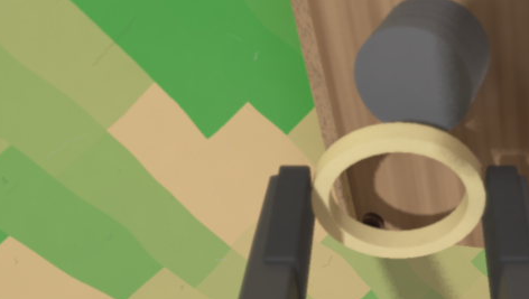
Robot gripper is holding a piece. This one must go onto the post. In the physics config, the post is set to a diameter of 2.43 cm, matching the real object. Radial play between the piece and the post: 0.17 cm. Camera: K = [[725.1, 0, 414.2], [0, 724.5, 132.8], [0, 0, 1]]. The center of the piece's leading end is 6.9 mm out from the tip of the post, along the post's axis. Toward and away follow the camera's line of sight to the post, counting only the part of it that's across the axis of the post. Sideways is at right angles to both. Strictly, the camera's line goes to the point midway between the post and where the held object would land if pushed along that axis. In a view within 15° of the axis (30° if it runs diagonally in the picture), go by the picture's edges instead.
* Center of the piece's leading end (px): [398, 186]

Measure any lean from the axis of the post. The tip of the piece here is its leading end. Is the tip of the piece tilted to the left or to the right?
The tip is tilted to the left.

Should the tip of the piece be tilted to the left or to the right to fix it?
The tip should be tilted to the right.
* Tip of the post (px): [411, 83]
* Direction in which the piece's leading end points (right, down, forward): [-0.02, -0.66, 0.75]
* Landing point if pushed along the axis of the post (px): [409, 166]
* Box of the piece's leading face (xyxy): [314, 121, 483, 241]
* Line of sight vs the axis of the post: 35°

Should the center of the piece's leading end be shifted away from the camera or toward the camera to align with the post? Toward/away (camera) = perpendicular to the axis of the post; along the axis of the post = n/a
Toward
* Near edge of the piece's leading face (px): [434, 127]
